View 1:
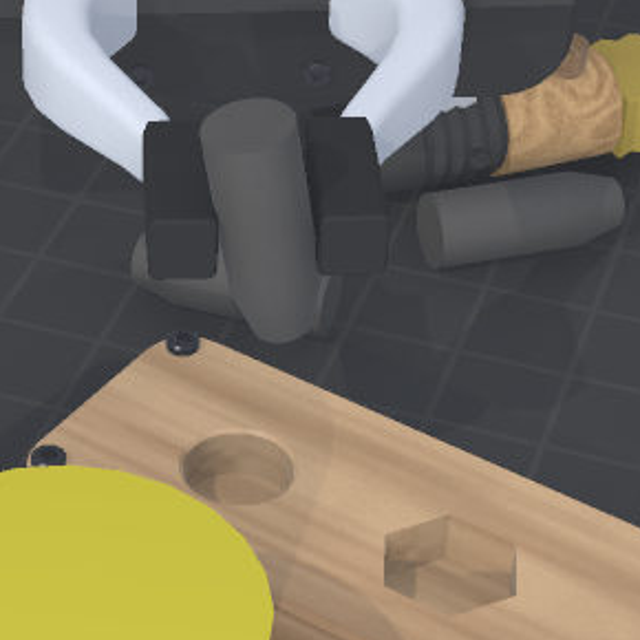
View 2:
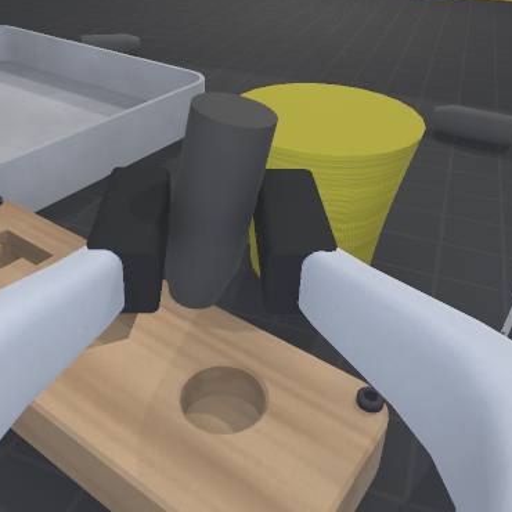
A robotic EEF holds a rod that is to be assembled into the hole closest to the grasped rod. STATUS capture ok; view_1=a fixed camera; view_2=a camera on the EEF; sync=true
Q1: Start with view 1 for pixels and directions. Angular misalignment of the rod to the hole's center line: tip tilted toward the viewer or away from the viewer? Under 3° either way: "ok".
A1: ok
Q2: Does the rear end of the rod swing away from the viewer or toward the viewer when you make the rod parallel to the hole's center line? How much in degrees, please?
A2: 1° away
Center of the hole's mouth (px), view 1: (238,465)
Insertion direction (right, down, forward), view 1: [0.02, 0.77, 0.64]
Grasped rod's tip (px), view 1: (282,324)
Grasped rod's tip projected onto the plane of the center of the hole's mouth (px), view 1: (275,460)
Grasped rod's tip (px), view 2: (193,292)
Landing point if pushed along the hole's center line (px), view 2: (193,400)
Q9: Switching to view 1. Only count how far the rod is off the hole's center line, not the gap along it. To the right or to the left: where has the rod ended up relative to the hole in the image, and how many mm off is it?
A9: To the right, 6.4 mm
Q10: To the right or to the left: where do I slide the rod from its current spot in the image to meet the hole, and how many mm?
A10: To the left, 6.4 mm
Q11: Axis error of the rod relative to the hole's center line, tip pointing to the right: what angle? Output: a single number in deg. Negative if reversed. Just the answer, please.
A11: 10
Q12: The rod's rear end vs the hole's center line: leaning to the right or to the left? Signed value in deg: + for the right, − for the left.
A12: -10
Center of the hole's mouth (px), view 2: (222,395)
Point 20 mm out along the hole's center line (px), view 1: (241,375)
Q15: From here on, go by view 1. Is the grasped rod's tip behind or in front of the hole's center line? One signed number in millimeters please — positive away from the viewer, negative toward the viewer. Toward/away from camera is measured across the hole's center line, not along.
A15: 2.0
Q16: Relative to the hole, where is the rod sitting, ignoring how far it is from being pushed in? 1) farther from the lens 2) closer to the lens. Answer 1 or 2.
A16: 1
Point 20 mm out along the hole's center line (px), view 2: (225,326)
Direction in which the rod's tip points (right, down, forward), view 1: [0.19, 0.75, 0.63]
